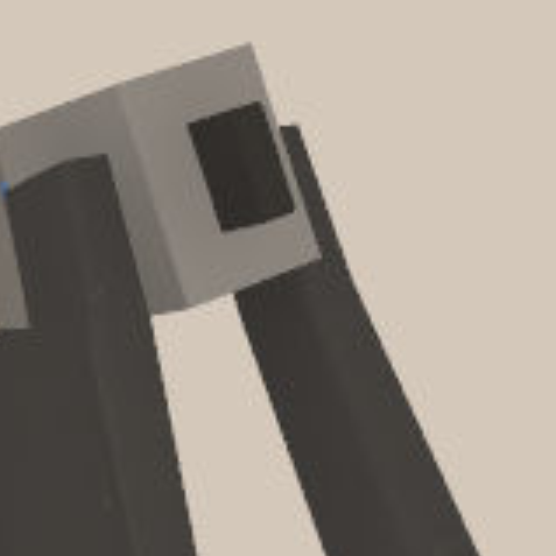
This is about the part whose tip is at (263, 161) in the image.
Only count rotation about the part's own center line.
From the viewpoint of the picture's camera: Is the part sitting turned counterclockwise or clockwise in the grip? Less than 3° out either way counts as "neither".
counterclockwise
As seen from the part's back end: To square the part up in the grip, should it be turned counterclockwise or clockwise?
counterclockwise
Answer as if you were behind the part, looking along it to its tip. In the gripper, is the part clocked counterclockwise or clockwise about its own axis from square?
clockwise
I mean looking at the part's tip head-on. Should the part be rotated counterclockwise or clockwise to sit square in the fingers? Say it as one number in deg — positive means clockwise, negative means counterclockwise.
8
